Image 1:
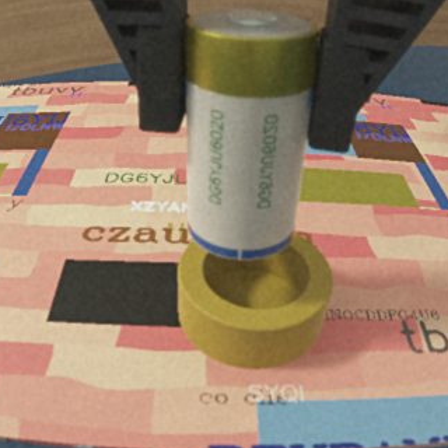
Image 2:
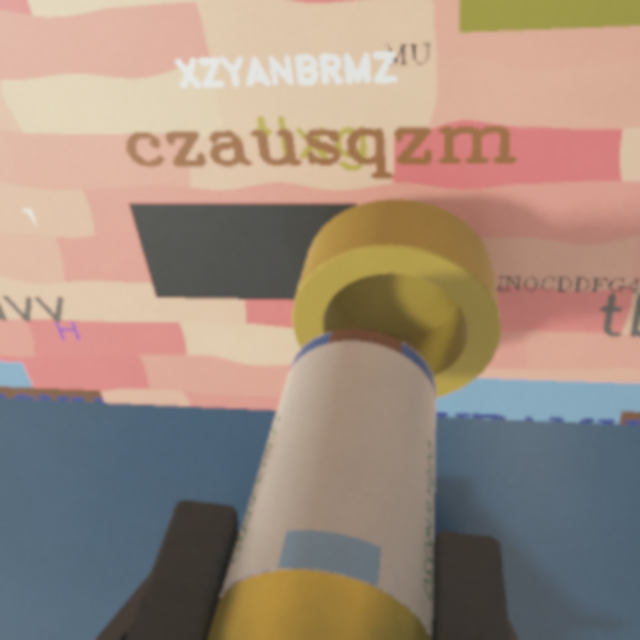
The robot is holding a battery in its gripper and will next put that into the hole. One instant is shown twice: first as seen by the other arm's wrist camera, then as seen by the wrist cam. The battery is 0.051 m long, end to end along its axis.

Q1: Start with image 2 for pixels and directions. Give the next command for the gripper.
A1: Move the battery 5 mm right. Then push it straight in.
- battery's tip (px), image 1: [241, 226]
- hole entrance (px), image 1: [256, 269]
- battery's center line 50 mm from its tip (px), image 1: [252, 21]
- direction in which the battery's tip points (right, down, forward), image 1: [-0.02, 0.76, 0.65]
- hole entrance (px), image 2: [394, 331]
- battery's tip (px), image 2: [362, 384]
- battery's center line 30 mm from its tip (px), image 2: [334, 560]
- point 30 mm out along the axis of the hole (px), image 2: [383, 472]
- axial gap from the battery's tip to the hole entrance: 14 mm
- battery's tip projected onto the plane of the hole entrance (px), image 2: [369, 328]
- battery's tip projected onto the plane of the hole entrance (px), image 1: [237, 267]
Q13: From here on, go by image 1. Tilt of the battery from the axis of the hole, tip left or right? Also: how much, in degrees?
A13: right, 1 degree
